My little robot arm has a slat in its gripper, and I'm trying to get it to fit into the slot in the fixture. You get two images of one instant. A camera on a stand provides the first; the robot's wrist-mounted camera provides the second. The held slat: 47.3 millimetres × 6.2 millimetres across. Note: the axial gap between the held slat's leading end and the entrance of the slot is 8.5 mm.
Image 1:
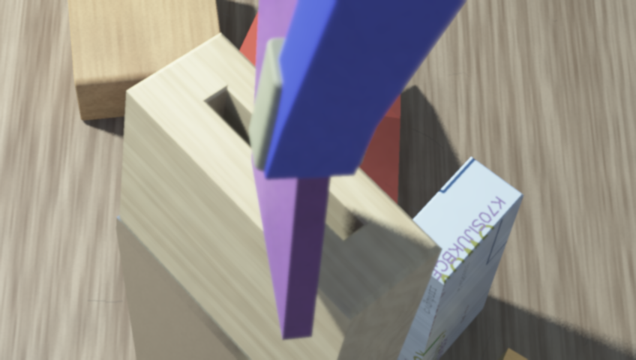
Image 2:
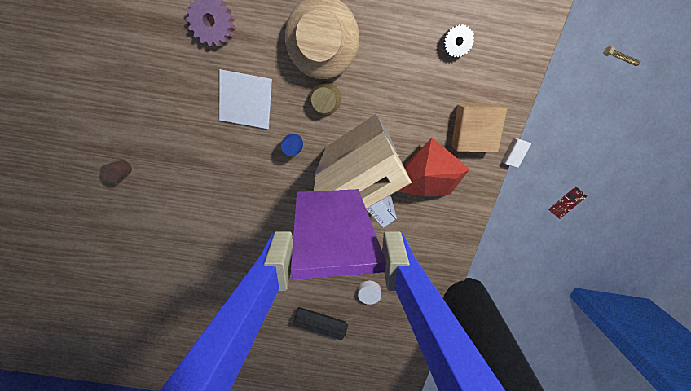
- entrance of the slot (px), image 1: (284, 161)
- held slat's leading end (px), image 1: (280, 245)
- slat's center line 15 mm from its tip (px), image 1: (283, 204)
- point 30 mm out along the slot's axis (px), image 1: (300, 83)
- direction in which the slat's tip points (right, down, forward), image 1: [-0.07, 0.61, 0.79]
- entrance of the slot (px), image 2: (362, 195)
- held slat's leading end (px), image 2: (328, 194)
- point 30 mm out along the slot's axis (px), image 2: (365, 215)
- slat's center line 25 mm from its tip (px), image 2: (330, 209)
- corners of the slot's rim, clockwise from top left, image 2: (335, 206), (385, 176), (390, 183), (340, 212)
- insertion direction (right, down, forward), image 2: [-0.02, -0.49, 0.87]
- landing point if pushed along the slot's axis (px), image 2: (328, 189)
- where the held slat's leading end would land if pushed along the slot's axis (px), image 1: (275, 265)

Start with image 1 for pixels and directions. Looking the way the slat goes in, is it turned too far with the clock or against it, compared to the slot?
With it

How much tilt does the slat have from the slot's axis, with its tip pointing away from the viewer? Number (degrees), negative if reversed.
-3.7

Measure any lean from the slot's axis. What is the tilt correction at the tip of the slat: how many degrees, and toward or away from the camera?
3.7° away from the camera

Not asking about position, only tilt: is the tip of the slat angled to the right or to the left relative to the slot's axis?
right

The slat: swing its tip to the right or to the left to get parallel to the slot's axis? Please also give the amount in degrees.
4.8 deg left

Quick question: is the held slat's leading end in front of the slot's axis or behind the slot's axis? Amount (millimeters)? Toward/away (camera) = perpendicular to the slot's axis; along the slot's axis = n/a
27.7 mm in front

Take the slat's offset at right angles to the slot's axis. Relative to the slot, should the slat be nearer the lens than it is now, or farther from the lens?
Farther
